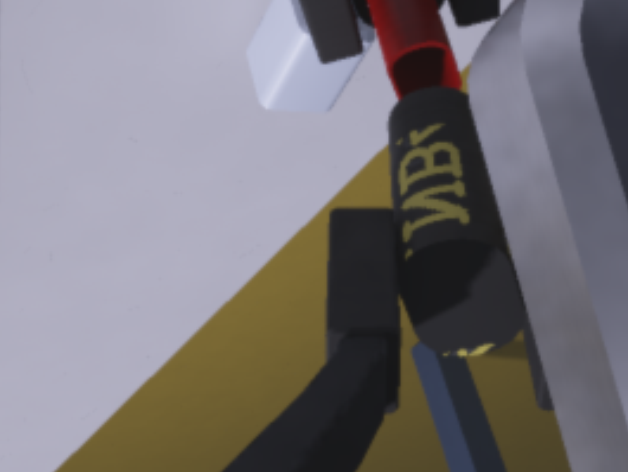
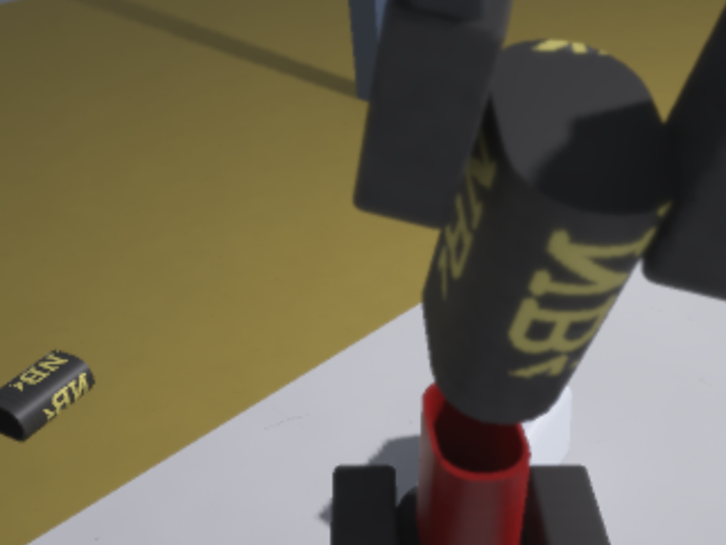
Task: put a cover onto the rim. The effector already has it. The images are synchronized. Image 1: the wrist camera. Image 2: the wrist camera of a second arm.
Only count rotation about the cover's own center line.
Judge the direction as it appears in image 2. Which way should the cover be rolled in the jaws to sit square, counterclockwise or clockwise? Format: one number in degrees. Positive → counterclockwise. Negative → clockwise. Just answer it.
-16
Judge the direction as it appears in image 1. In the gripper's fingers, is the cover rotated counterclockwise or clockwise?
counterclockwise
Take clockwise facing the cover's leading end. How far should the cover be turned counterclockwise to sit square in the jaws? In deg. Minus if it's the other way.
+16
